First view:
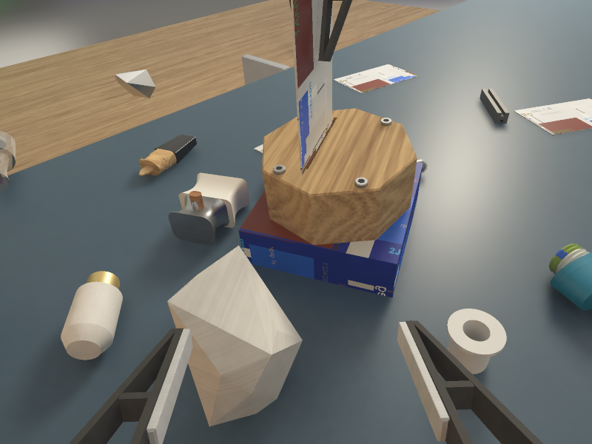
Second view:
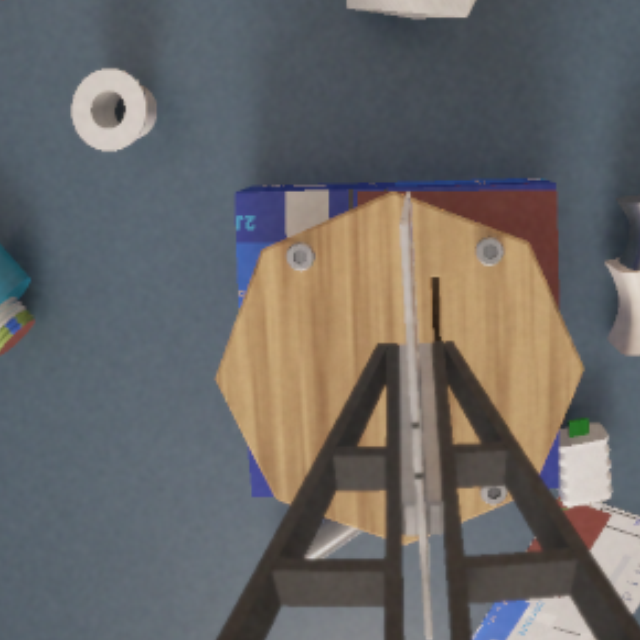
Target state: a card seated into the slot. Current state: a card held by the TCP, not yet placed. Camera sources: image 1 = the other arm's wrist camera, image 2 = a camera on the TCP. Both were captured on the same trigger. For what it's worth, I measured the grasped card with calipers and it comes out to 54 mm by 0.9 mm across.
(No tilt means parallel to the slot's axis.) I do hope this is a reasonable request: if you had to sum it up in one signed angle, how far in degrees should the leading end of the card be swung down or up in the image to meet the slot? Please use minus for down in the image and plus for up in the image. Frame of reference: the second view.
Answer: -2.4°

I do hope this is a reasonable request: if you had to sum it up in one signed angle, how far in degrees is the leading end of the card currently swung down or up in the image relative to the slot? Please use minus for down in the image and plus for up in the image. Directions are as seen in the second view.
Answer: +2.4°

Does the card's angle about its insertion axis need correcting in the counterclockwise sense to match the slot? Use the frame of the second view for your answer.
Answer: No.

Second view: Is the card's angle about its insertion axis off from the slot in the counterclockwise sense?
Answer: Yes.

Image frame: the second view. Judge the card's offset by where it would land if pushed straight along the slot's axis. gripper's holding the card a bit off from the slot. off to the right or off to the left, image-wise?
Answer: to the left

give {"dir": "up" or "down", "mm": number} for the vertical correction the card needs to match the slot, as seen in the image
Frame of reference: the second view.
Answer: {"dir": "down", "mm": 20.9}

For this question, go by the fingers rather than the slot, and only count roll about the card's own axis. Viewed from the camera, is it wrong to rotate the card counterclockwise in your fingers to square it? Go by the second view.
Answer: Yes

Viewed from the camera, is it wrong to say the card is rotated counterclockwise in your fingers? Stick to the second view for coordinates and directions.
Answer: No

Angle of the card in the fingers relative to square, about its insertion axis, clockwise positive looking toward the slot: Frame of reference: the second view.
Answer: -1.5°
